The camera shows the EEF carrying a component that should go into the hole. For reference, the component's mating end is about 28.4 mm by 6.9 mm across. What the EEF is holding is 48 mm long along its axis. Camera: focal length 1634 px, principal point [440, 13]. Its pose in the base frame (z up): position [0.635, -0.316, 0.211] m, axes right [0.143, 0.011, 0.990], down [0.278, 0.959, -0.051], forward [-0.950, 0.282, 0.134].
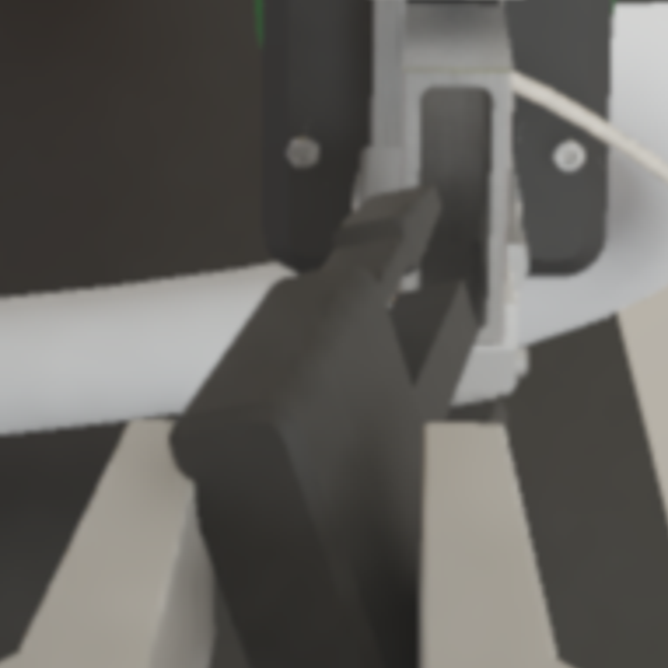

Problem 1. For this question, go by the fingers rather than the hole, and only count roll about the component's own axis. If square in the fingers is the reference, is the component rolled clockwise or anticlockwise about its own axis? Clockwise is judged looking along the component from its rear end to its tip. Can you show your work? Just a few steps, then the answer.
Across its tip, its midline runs from [405, 316] to [472, 304]
Square in the fingers, that would run from [403, 306] to [473, 314]
So it's rolled about 18° anticlockwise
So: anticlockwise

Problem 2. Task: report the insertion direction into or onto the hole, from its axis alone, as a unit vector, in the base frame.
[-0.99, 0.00, 0.14]

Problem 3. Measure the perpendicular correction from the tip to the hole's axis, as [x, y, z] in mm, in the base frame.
[0.3, 0.9, 1.9]

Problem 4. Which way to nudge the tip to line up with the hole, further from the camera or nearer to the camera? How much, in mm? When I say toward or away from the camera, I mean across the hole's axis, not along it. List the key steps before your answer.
Tip at [438, 310], hole at [454, 212]
Gap along the axis ≈ 25.9 mm
Pushed straight in, it lands at [437, 204]
Its miss has a component of 8.0 px nearer to the camera
Scale that way ≈ 8.3 px/mm
Offset = 8.0 / 8.3 = 1.0 mm
So: further, 1.0 mm

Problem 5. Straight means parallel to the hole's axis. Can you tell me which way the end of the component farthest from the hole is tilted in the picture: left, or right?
Left

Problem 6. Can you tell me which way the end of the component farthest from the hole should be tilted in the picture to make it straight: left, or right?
Right

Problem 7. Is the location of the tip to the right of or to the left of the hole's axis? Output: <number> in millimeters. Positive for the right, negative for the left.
-1.9

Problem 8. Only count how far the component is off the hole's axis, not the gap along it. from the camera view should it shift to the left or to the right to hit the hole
to the right

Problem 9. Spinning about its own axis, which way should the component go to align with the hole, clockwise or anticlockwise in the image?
It should go clockwise.

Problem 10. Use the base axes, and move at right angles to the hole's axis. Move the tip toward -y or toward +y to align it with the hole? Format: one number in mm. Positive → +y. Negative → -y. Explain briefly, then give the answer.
Move to the right ≈ 1.9 mm, along [0.14, -0.01, 0.99]
Move further from the camera ≈ 1.0 mm, along [0.00, 1.00, 0.01]
y: 1.9 × -0.01 + 1.0 × 1.0 = 1.0 mm
So: 1.0
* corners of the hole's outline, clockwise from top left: [420, 85], [494, 86], [487, 333], [416, 332]
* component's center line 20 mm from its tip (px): [389, 415]
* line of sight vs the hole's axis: 23 deg
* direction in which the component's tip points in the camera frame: [0.21, -0.27, 0.94]
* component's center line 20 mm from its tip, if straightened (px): [440, 418]
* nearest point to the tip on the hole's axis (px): [458, 319]
